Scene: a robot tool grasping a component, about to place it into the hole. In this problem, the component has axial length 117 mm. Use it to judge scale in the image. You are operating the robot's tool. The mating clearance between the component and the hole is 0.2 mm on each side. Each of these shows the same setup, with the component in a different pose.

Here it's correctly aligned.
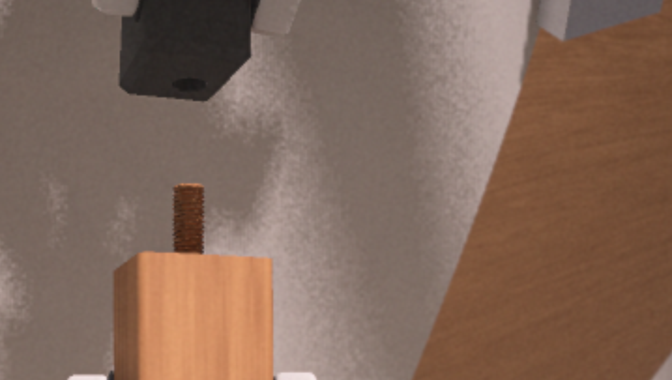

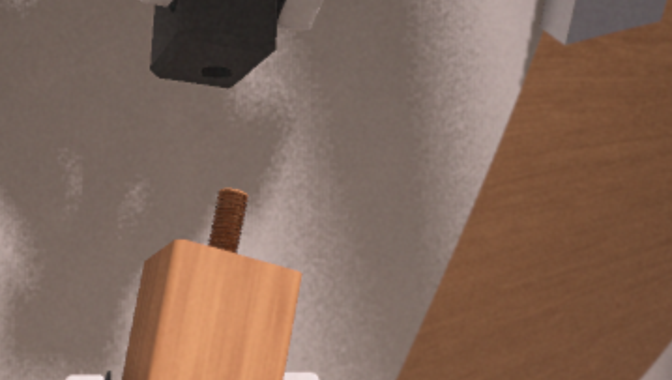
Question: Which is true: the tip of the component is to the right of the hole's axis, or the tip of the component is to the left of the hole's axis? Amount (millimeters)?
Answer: 4.4 mm right
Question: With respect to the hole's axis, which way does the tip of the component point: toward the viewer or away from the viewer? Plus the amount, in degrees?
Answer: 7° away
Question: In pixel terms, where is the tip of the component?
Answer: (233, 193)
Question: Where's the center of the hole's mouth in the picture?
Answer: (216, 72)
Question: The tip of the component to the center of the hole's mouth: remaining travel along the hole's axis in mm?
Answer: 27.8 mm

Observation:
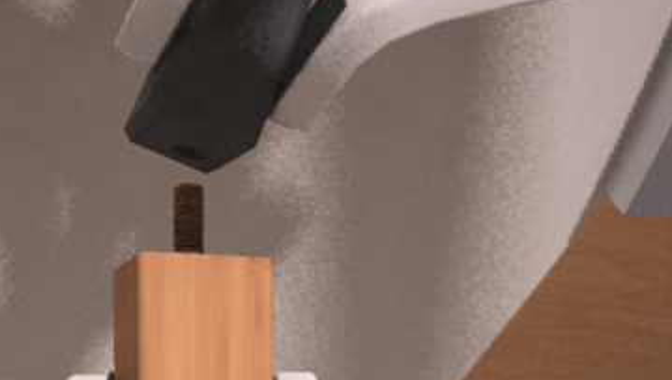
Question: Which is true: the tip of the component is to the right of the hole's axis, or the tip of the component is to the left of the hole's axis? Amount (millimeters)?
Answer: 1.9 mm right
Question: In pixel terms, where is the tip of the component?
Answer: (188, 187)
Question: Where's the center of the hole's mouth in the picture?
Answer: (190, 153)
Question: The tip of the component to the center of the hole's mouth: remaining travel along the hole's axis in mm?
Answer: 4.9 mm

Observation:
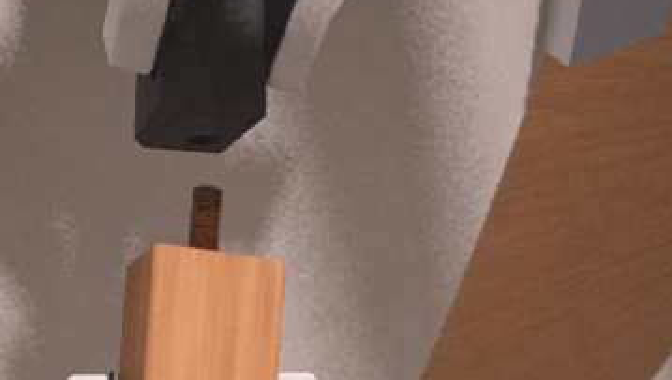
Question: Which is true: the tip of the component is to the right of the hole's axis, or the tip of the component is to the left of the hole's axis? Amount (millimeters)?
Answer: 0.7 mm right
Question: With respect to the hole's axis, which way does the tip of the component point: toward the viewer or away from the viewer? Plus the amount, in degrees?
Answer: 3° away
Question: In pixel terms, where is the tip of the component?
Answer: (207, 189)
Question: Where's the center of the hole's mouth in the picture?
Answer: (204, 140)
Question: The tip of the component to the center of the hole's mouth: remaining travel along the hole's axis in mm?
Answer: 10.3 mm
